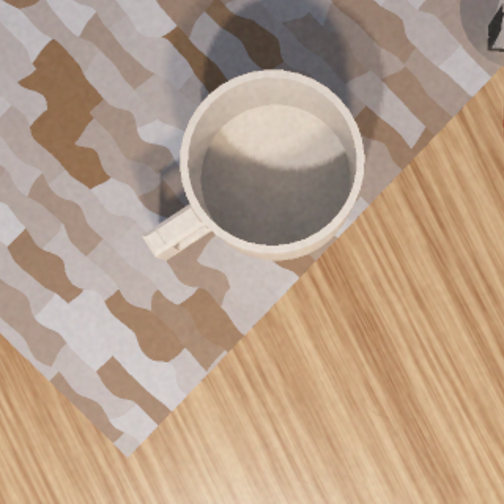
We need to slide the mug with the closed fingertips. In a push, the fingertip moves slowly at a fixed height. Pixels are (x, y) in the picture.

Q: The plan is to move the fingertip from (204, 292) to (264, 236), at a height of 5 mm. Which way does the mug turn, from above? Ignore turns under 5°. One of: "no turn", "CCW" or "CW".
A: CCW
